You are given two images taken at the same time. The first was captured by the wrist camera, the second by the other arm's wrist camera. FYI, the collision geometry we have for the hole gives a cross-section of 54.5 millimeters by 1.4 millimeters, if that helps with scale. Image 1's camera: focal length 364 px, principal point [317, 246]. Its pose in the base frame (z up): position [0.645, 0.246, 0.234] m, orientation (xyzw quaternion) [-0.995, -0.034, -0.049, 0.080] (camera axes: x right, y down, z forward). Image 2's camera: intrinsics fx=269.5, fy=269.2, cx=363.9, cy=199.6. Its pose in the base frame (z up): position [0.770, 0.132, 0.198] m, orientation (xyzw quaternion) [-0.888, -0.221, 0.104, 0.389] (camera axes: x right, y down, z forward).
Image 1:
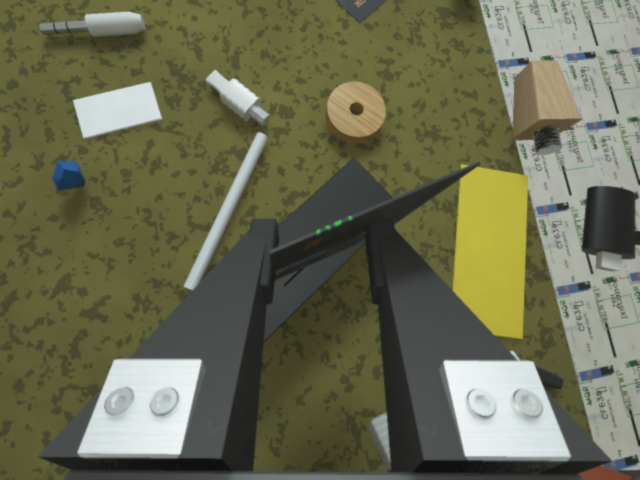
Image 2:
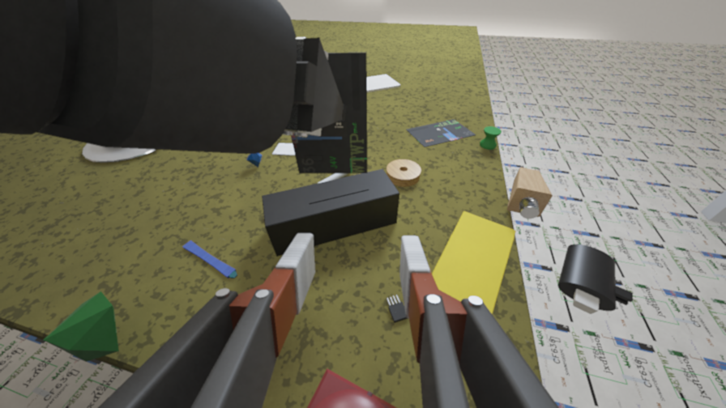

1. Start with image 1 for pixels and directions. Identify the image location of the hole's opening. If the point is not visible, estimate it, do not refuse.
[321, 250]
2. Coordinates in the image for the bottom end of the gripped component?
[328, 255]
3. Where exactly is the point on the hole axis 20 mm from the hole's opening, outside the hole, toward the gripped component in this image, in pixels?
[325, 244]
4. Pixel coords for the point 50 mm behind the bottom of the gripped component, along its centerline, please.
[349, 235]
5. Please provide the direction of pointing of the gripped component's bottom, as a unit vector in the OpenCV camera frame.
[-0.10, 0.16, 0.98]
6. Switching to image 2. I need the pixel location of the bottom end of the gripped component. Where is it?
[333, 173]
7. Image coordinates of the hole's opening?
[339, 196]
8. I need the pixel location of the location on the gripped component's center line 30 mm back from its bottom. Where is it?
[329, 139]
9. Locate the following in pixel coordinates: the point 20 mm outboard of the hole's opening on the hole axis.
[338, 178]
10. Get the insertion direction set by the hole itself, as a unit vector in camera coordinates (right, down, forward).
[0.01, 0.74, 0.68]
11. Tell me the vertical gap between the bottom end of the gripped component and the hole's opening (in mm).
30.1 mm
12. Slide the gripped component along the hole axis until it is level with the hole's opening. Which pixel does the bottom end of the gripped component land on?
[336, 201]
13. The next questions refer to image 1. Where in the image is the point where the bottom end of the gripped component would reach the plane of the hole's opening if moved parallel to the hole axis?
[321, 263]
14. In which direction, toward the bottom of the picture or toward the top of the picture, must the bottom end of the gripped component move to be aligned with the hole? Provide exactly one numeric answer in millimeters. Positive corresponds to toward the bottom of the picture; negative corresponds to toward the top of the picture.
-6.6
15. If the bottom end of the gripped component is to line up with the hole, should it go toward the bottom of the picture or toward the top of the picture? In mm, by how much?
Up, 6.6 mm
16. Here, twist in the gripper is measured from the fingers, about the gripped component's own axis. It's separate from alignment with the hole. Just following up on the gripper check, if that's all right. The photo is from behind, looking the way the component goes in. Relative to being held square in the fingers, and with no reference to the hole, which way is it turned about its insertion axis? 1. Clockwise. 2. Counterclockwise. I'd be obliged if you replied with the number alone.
2
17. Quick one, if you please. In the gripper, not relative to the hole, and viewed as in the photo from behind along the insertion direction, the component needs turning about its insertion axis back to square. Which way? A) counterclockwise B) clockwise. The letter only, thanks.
B
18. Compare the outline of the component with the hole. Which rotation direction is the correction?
Counterclockwise
